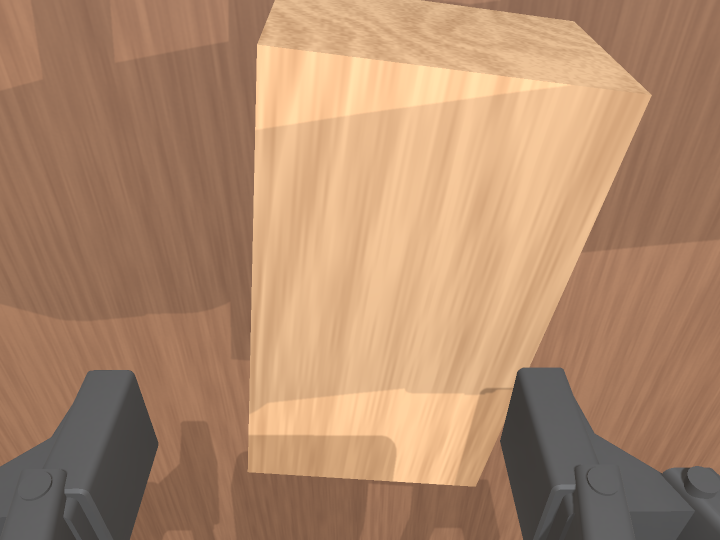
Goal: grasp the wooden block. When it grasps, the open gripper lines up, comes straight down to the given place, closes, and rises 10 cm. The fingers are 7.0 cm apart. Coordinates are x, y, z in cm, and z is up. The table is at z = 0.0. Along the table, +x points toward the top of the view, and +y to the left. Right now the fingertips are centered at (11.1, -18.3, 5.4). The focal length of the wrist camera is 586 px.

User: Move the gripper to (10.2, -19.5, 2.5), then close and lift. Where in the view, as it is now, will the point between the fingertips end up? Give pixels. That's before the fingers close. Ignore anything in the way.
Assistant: (384, 334)

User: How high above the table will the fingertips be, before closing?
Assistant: 2.5 cm

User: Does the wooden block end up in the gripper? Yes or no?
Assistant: Yes
